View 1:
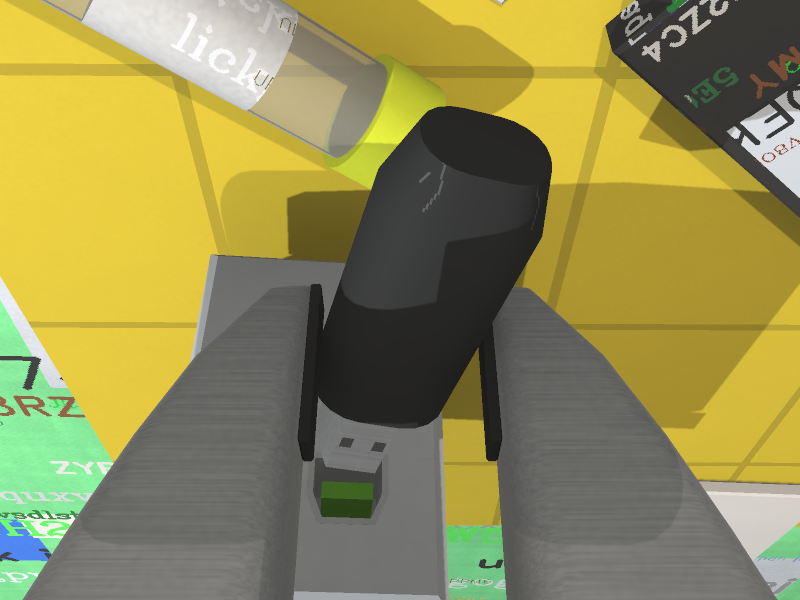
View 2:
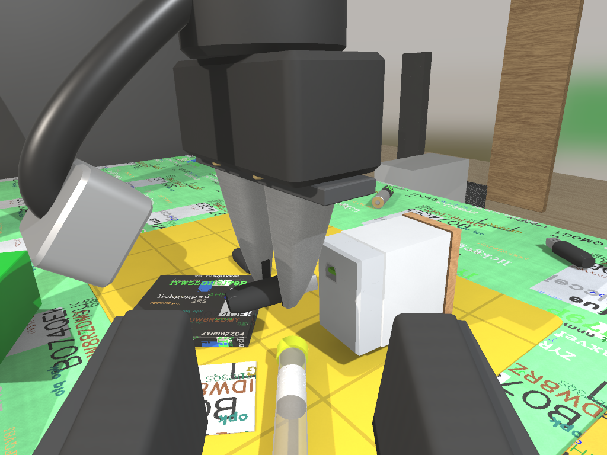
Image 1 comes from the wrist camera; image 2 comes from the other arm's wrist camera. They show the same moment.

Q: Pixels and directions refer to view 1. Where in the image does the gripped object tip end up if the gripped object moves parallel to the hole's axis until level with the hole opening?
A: (347, 480)
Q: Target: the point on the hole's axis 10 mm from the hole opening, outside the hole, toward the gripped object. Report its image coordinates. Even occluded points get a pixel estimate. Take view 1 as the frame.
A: (351, 450)
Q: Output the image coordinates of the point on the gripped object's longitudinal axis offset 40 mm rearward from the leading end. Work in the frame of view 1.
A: (470, 180)
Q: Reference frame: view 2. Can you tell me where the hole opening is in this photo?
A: (330, 272)
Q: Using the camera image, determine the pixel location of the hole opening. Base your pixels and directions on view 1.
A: (347, 487)
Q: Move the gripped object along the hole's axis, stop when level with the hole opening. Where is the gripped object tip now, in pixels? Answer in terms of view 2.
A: (330, 274)
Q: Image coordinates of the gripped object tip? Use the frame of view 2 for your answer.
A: (314, 279)
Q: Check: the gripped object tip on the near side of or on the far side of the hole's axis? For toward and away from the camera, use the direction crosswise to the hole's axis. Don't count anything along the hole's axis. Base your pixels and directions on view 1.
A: far side
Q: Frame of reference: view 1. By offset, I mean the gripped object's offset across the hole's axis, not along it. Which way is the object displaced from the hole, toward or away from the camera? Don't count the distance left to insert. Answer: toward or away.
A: away
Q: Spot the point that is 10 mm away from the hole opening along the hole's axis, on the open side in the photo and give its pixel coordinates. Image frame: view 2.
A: (314, 277)
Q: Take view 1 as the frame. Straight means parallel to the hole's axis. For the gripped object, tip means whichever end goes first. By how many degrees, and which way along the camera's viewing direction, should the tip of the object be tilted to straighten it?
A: 5° away from the camera
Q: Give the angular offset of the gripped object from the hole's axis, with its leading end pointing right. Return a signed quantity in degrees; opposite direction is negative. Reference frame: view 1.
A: -11
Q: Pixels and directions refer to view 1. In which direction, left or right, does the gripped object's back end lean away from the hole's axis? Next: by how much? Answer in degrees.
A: right, 11 degrees
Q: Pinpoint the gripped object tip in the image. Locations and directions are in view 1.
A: (350, 442)
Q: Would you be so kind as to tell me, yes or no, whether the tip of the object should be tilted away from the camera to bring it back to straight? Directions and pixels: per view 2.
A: Yes
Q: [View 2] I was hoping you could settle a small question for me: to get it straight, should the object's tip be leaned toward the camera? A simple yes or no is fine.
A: No
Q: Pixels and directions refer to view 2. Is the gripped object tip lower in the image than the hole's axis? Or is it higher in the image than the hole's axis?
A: lower
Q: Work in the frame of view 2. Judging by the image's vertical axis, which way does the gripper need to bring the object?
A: Up
